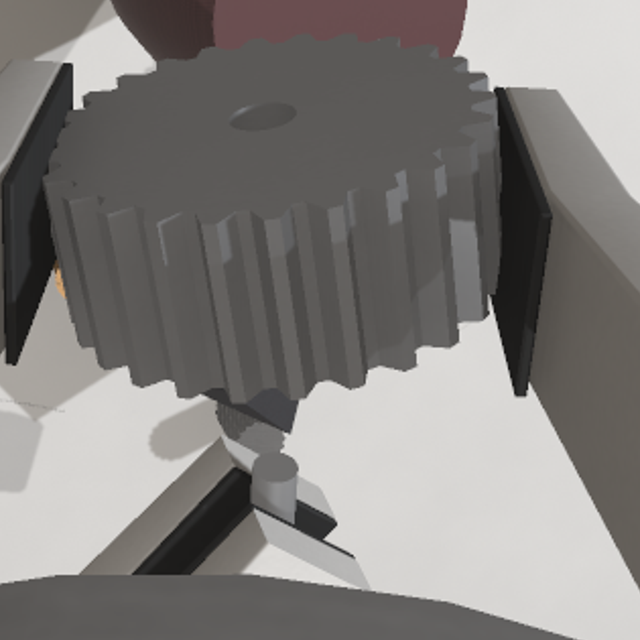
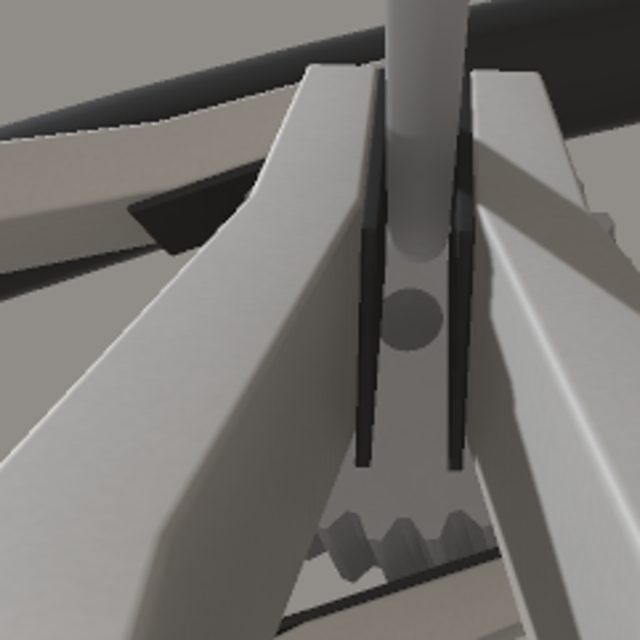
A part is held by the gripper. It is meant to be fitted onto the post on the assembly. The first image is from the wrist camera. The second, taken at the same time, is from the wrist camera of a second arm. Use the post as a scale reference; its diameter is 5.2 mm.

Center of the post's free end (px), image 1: (275,467)
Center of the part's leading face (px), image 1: (285,278)
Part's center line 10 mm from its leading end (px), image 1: (273,192)
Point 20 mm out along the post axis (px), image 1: (284,323)
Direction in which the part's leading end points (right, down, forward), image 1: [0.15, 0.88, 0.45]
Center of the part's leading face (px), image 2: (408,319)
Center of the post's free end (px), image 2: (418,234)
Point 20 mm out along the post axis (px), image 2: (415,298)
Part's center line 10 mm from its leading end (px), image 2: (420,358)
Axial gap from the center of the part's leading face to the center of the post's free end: 26.2 mm
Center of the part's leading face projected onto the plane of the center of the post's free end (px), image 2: (411,238)
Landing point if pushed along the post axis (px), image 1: (273,470)

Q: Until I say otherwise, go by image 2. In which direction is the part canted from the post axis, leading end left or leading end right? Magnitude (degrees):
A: 8° left

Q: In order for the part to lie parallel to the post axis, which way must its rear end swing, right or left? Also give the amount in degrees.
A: 8° left

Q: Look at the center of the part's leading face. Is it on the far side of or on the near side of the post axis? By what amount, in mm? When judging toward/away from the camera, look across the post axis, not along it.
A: 0.4 mm to the near side

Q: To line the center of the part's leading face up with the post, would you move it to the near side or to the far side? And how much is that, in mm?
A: 0.4 mm to the far side

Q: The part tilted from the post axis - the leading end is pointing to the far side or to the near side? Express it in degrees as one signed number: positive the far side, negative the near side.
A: 8

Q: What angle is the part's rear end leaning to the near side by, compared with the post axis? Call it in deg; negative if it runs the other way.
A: 8
